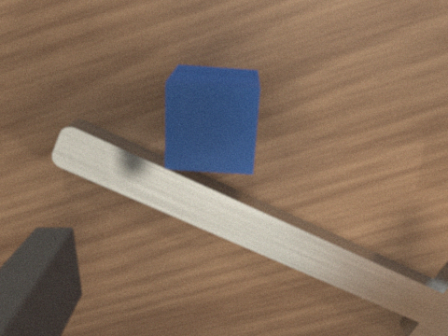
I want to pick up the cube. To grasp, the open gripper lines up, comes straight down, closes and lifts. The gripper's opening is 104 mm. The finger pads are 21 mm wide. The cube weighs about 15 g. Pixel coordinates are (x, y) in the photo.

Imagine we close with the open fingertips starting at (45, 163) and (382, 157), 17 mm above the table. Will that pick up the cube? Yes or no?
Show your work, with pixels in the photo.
Way in: clear.
The fingers overlap it by 8 mm from their tips.
Width at the pads: 26 mm
Once gripped, the pads press on it head-on.
Weight: about 15 g
Center of mass: (213, 116), 9 mm horizontally from the middle of where it's gripped
The pads can hold that.
Answer: Yes
